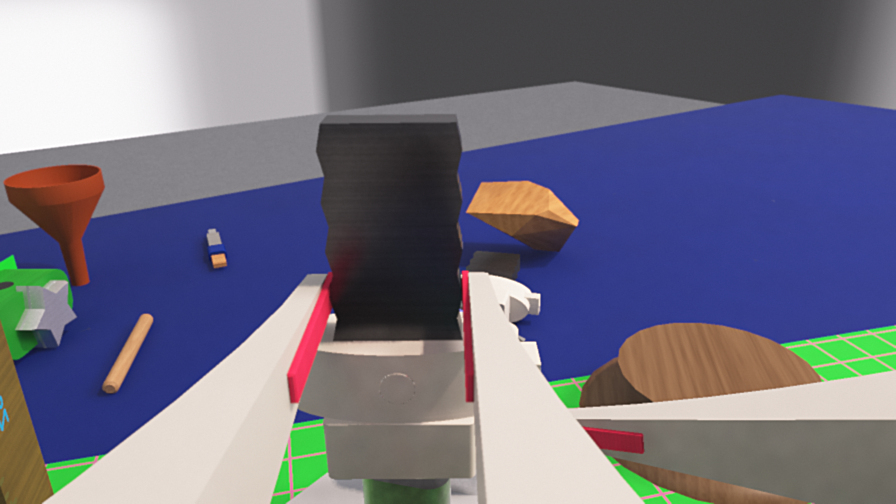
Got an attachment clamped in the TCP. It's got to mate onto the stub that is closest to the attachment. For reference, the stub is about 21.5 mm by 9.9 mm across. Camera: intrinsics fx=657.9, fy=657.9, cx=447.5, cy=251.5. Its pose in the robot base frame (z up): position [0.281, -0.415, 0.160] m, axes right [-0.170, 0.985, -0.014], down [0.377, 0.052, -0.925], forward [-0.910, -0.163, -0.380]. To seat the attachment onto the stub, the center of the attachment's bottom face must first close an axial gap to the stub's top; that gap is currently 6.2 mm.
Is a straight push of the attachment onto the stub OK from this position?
No. Roll the attachment 15° clockwise, as seen from its upper end. Then guide it straight on.
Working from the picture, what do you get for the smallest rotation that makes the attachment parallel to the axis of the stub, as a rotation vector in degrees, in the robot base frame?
[0, 0, 0]
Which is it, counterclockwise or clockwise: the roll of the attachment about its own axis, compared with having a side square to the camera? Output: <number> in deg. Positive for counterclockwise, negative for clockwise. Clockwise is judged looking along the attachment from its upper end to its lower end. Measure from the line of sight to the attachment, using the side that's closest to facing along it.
-5
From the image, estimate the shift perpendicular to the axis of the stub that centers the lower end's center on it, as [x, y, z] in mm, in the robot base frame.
[0.1, 0.0, 0.0]
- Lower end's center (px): [404, 448]
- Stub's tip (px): [405, 470]
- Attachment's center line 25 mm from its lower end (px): [400, 355]
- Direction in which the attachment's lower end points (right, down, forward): [0.01, 0.92, 0.39]
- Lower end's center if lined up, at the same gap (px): [404, 448]
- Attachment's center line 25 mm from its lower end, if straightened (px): [400, 355]
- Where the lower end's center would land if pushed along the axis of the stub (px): [405, 469]
